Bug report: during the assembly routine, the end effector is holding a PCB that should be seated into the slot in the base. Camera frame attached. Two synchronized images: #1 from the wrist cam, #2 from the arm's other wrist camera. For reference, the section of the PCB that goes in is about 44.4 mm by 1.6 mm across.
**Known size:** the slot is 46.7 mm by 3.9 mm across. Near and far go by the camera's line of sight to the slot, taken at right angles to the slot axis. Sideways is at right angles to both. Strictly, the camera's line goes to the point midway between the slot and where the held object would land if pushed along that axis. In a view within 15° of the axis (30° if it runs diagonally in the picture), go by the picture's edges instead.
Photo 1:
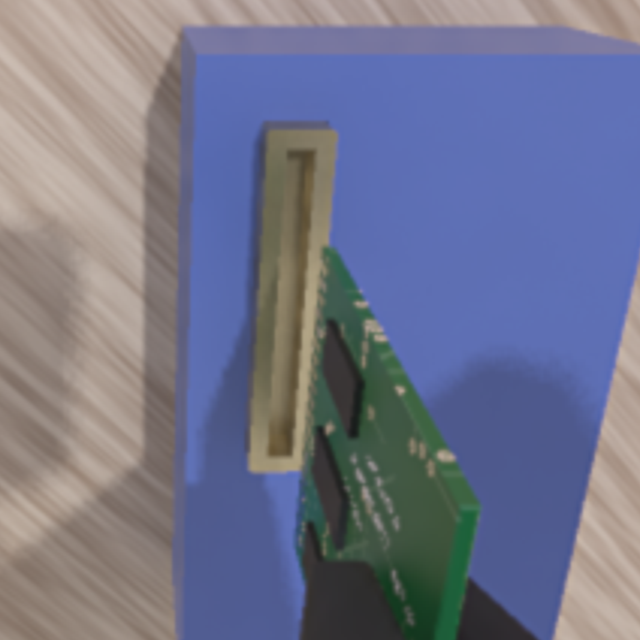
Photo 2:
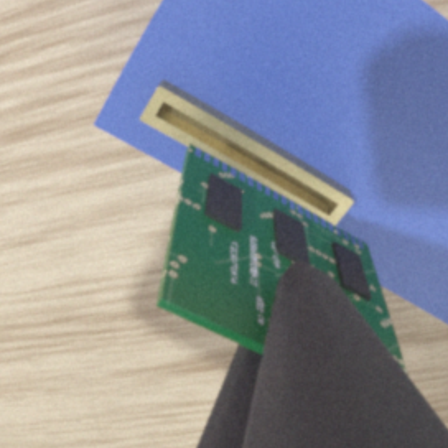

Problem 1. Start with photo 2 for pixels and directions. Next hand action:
Shift the PCB 6.7 mm to the left and 3.0 mm nearer to the camera. Then guide it straight in.
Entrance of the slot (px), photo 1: (290, 314)
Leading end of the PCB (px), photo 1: (312, 405)
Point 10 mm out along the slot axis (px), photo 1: (302, 345)
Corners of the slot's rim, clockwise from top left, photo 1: (286, 150), (316, 150), (292, 456), (267, 456)
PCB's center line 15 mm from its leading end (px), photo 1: (337, 476)
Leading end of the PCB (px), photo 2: (281, 198)
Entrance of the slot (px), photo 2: (250, 160)
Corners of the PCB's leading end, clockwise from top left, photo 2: (191, 143), (366, 242), (361, 247), (187, 150)
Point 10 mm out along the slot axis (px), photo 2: (249, 179)
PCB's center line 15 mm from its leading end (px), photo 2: (286, 237)
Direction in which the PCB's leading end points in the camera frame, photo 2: [-0.04, -0.58, 0.82]
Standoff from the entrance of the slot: 12.8 mm
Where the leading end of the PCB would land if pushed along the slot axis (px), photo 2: (280, 172)
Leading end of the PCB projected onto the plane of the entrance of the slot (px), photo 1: (295, 360)
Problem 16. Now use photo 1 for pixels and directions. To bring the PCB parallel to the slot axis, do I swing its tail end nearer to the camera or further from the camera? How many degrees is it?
2 degrees nearer
